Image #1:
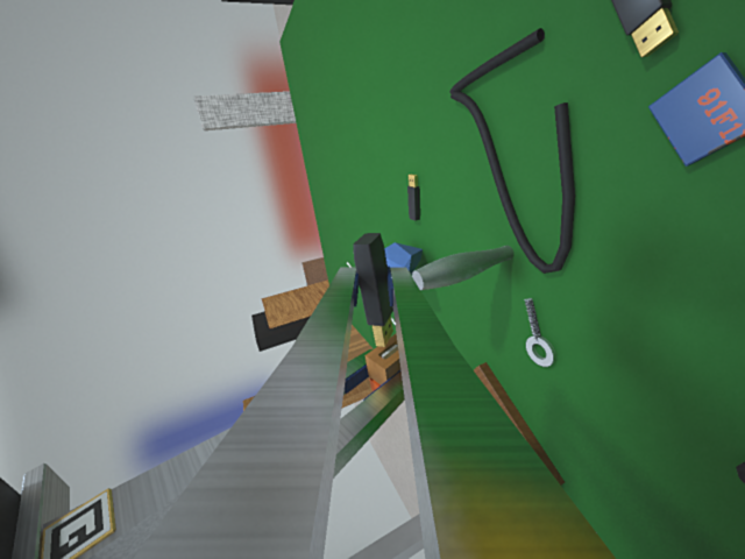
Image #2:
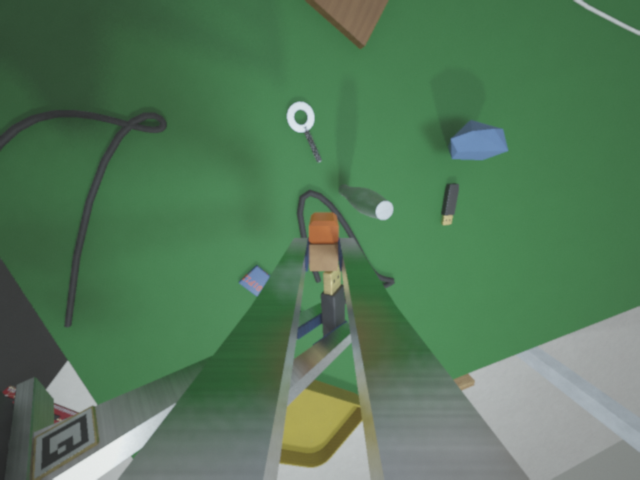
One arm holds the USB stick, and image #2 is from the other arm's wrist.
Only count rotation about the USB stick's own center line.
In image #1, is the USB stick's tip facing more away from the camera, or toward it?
Away
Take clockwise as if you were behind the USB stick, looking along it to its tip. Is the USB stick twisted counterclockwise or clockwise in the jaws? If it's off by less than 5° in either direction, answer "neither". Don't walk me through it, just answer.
Clockwise
